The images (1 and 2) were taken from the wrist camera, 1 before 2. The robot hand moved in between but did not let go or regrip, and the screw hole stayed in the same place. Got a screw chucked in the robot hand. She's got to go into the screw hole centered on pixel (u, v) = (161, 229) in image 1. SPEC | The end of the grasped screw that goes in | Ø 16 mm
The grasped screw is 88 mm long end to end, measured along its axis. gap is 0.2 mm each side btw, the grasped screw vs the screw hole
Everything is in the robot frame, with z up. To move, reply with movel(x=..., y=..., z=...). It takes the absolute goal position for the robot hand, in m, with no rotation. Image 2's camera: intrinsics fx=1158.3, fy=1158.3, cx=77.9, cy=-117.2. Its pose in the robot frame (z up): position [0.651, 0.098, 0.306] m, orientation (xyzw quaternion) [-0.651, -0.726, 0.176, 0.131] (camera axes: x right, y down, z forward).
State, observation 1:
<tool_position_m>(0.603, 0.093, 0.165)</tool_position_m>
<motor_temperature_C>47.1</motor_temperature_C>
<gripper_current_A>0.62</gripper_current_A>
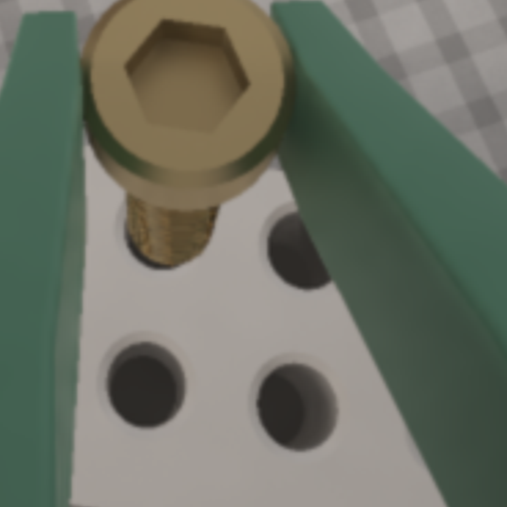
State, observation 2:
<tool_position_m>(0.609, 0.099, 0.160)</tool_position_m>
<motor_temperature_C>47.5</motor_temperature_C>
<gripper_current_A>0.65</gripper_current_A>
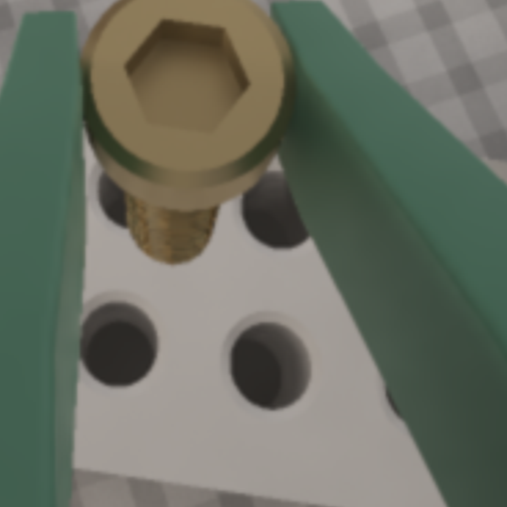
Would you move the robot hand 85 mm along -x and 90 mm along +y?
movel(x=0.524, y=0.189, z=0.160)

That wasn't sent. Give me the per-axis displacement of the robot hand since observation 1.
(0.006, 0.006, -0.005)

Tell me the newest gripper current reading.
0.65 A
